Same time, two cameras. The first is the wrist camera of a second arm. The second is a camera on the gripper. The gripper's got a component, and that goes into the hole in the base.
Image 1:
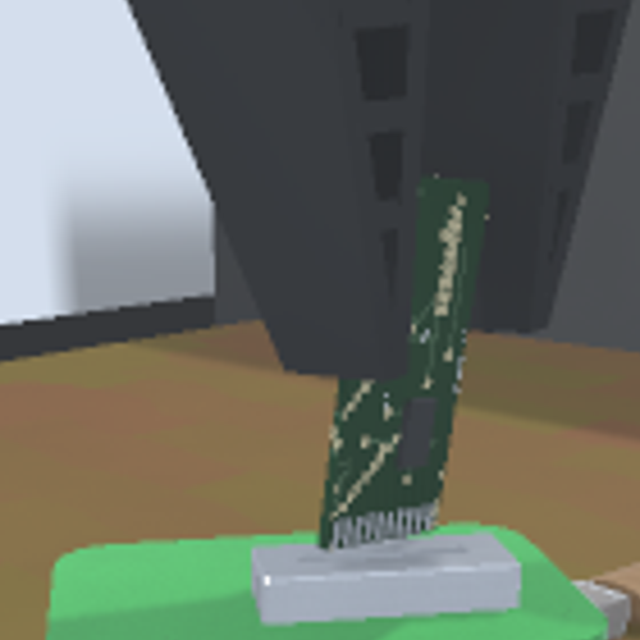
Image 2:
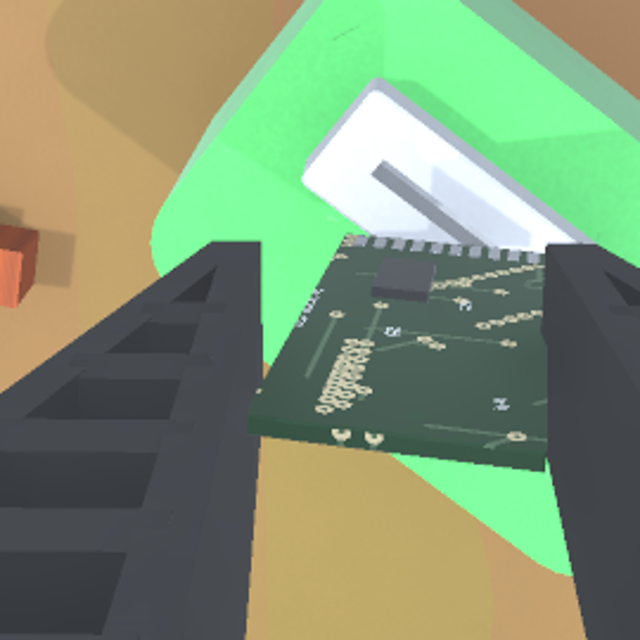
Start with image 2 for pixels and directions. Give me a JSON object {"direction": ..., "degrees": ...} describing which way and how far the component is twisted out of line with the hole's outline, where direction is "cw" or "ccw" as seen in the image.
{"direction": "ccw", "degrees": 35}
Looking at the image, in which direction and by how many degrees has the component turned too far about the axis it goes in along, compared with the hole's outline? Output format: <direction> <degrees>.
counterclockwise 35
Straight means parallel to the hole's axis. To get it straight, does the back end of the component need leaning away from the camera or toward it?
Away from the camera
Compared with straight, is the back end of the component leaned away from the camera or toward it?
Toward the camera
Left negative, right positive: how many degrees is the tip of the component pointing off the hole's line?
6°
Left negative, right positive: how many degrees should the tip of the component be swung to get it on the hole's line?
-6°
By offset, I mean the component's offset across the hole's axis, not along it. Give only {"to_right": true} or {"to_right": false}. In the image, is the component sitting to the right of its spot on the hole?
{"to_right": false}
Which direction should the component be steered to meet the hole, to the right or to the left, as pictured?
It should be steered to the right.
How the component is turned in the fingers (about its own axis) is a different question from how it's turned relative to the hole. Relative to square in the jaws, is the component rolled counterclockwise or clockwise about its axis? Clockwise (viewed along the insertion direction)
clockwise
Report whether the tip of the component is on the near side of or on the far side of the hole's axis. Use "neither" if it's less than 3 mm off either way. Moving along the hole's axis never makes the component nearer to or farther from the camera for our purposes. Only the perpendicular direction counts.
neither
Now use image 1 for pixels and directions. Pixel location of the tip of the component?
x=378, y=539
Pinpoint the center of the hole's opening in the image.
x=382, y=554
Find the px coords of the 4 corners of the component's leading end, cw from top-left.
x=316, y=548, x=426, y=527, x=435, y=531, x=325, y=552
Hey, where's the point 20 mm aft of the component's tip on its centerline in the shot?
x=400, y=390
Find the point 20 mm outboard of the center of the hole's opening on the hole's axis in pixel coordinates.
x=384, y=404
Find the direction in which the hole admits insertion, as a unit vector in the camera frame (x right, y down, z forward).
[0.03, 0.95, 0.33]
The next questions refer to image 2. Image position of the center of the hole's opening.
x=458, y=229
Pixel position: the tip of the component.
x=445, y=249
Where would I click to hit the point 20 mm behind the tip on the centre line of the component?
x=427, y=315
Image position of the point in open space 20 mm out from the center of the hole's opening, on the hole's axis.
x=465, y=307
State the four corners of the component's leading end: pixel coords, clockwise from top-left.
x=346, y=232, x=549, y=252, x=548, y=267, x=345, y=247
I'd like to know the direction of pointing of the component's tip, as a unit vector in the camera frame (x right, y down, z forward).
[0.18, -0.16, 0.97]
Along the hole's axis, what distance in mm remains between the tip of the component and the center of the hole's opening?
1.4 mm
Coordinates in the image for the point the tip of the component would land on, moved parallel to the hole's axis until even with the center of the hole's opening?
x=445, y=245
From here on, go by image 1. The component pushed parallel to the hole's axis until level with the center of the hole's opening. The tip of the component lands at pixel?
x=378, y=549
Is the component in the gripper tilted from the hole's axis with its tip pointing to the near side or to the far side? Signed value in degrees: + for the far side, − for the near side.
-2
